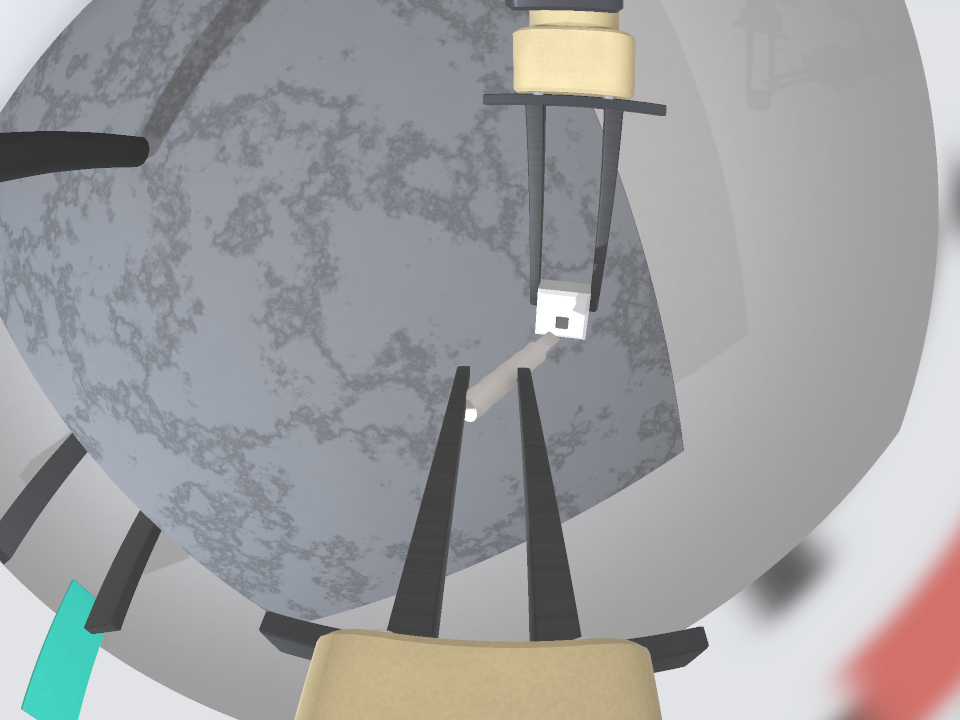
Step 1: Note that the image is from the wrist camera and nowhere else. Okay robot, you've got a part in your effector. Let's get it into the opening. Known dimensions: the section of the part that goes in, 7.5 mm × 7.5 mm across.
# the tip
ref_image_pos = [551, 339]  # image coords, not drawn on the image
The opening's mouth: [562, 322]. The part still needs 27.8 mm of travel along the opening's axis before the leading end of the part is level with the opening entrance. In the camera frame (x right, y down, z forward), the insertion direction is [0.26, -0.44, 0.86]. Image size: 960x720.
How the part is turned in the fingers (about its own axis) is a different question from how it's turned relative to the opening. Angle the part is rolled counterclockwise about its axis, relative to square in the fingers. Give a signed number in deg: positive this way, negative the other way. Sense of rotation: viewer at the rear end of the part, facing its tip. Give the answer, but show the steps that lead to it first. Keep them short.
Across its tip, its midline runs from [546, 335] to [556, 344]
Square in the fingers, that would run from [545, 337] to [557, 341]
So it's rolled about 25° clockwise
=> -25

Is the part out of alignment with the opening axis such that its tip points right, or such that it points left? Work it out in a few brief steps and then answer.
Tip at [551, 339]
50 mm back along its center line: [501, 381]
If it were straight, that would be at [540, 389]
The difference has a component of 40.3 px left
At about 2.28 px/mm, that's 40.3 / 2.28 = 17.7 mm
Its rear end leans asin(17.7 / 50) = 21° that way, so its tip points right
=> Right

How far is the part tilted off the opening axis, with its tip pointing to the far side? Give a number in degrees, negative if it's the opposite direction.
-3

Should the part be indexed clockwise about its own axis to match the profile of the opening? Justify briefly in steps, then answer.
Across its tip, its midline runs from [546, 335] to [556, 344]
Matched to the opening, that would run from [545, 337] to [557, 341]
So it's rolled about 25° clockwise
=> No

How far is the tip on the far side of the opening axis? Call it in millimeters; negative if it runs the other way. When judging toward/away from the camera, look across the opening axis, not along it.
-0.9

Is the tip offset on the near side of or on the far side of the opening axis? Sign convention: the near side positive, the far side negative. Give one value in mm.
0.9

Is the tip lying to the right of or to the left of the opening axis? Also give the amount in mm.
Left, 4.0 mm

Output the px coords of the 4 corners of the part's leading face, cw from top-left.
[549, 330], [560, 339], [553, 348], [543, 340]

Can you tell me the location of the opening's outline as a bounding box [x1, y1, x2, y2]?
[555, 316, 568, 329]

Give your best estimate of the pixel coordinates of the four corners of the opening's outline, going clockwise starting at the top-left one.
[556, 316], [568, 317], [567, 329], [555, 328]

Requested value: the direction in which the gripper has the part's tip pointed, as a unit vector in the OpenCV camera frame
[0.58, -0.38, 0.71]

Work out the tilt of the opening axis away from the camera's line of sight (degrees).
23°

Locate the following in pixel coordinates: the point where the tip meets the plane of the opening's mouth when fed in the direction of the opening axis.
[555, 320]

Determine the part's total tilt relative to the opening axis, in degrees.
21°
